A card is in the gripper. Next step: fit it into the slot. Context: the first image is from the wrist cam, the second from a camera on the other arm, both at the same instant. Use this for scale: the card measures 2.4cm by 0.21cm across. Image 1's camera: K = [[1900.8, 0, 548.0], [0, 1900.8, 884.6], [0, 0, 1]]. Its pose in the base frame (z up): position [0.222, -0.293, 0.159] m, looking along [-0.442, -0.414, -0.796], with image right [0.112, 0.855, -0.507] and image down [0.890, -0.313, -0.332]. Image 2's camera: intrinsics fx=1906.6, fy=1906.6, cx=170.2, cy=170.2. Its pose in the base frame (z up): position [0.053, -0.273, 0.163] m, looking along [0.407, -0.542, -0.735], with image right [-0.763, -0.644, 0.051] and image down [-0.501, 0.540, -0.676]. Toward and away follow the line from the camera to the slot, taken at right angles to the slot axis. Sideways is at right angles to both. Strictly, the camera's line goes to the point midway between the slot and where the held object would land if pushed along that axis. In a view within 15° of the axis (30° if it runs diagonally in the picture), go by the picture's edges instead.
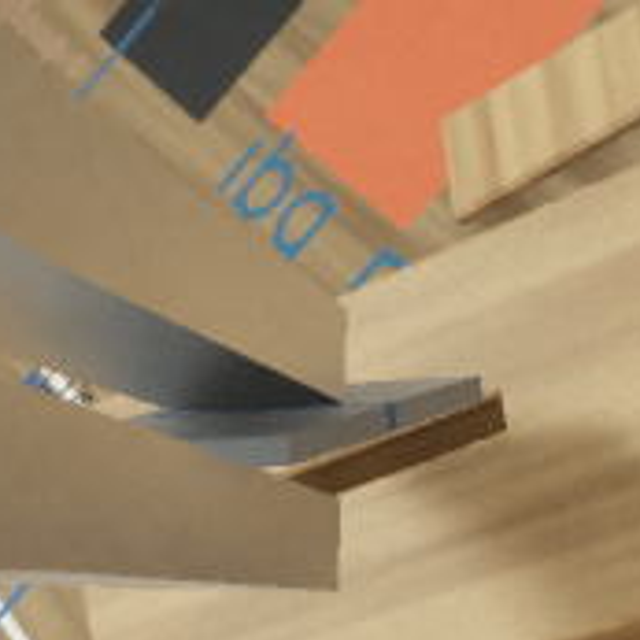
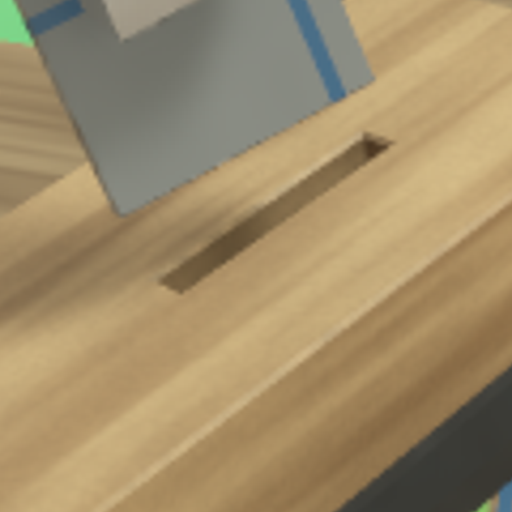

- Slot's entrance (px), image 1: (382, 457)
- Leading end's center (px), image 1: (354, 395)
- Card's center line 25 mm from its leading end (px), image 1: (196, 442)
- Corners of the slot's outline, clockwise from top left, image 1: (268, 482), (498, 393), (505, 429), (274, 516)
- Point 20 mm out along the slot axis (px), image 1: (247, 411)
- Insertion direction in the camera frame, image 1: [0.47, -0.02, 0.88]
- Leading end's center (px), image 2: (247, 147)
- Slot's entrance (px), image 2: (275, 208)
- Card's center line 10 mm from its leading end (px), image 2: (196, 35)
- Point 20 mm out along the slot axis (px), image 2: (233, 1)
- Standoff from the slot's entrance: 0.0091 m
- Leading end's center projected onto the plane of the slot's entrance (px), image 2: (266, 239)
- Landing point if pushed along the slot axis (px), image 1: (411, 416)
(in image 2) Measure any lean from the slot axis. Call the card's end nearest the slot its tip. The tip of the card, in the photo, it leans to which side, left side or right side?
right
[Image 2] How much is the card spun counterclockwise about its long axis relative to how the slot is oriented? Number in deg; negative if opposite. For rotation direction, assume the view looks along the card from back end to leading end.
-16
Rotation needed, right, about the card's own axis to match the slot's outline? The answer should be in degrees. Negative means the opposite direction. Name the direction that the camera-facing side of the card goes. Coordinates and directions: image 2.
16
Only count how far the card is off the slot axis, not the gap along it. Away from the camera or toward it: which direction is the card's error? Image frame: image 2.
Toward the camera.
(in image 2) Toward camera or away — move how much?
4.3 mm away from the camera.
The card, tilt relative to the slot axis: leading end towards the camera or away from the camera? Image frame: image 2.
Towards
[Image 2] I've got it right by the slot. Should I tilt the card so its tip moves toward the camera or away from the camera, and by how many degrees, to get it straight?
Tip away from the camera, 17°
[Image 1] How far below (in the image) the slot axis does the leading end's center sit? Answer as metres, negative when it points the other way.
-0.0042
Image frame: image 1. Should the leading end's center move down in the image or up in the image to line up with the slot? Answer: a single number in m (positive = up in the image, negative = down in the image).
-0.0042
